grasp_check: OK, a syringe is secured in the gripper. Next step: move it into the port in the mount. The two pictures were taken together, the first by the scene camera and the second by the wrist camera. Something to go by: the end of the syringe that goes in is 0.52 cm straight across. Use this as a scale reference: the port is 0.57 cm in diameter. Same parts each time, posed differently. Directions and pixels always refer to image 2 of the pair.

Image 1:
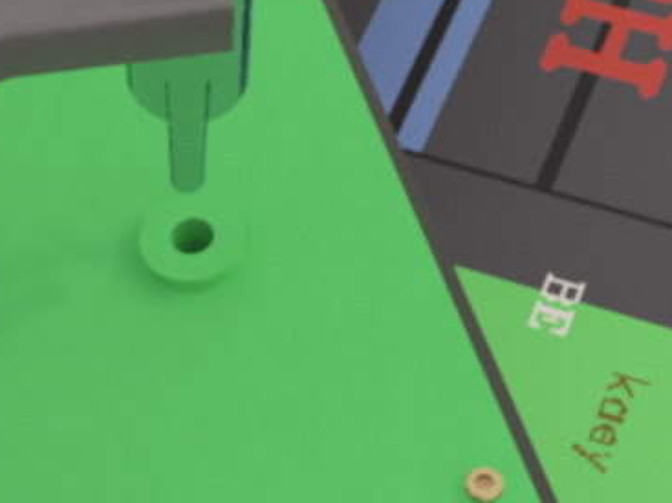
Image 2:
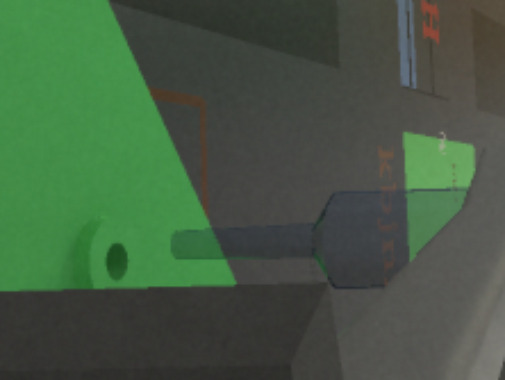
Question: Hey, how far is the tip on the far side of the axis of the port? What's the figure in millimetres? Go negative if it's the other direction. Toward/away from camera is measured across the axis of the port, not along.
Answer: -0.2
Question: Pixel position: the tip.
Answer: [176, 244]
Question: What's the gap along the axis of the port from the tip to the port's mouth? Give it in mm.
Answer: 10.0 mm

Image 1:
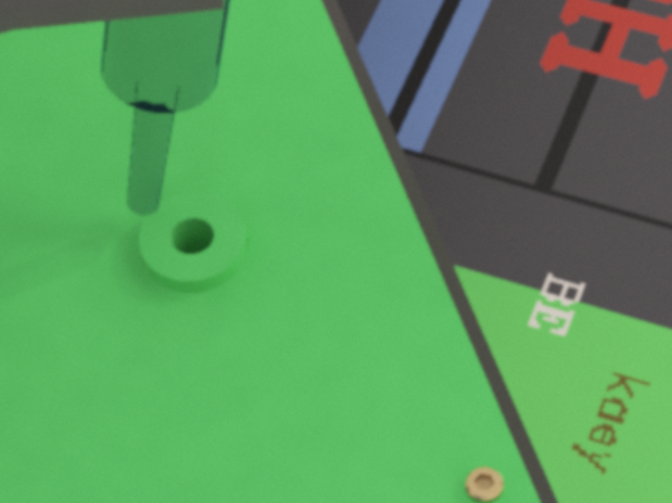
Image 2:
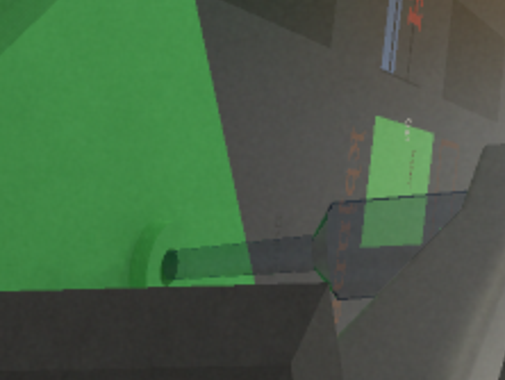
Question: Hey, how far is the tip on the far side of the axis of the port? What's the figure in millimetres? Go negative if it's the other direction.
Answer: -7.0
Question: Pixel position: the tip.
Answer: [167, 265]
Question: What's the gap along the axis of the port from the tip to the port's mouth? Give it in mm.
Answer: 3.0 mm

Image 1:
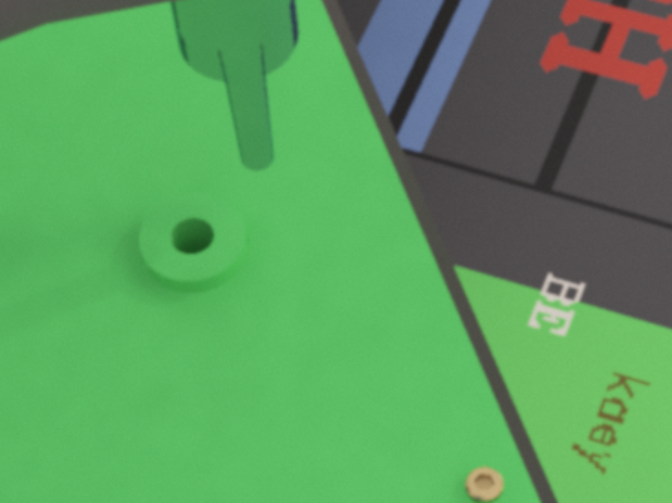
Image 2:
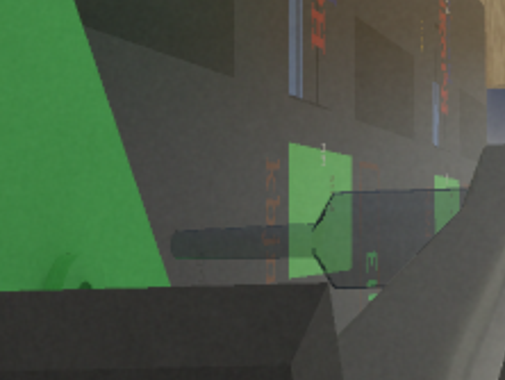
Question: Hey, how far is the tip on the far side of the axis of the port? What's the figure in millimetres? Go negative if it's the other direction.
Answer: 6.7
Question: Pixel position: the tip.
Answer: [176, 244]
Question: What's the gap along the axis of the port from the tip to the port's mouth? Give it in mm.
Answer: 10.4 mm

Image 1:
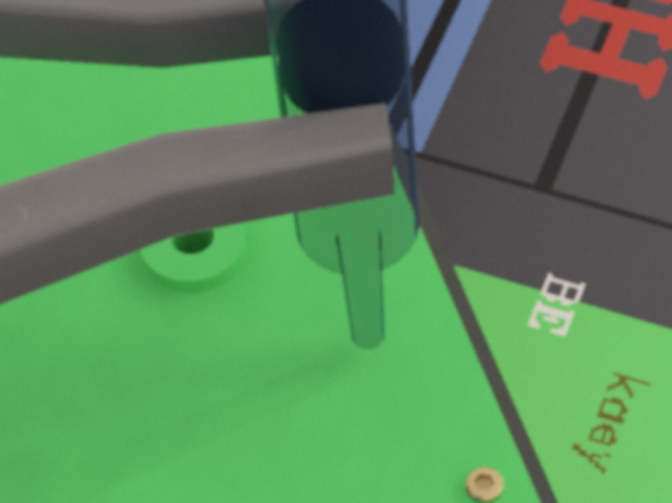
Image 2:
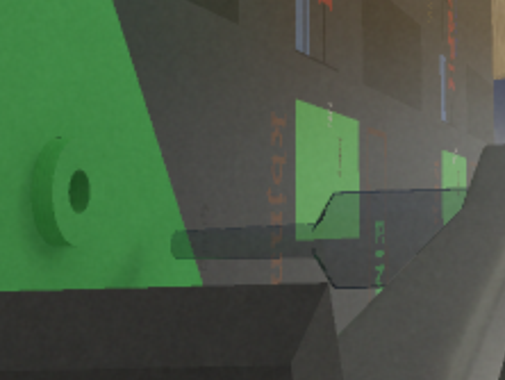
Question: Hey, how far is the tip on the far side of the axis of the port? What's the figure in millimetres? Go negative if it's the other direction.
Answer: 27.0
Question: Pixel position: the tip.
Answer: [176, 244]
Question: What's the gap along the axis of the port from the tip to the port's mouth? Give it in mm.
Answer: 1.6 mm
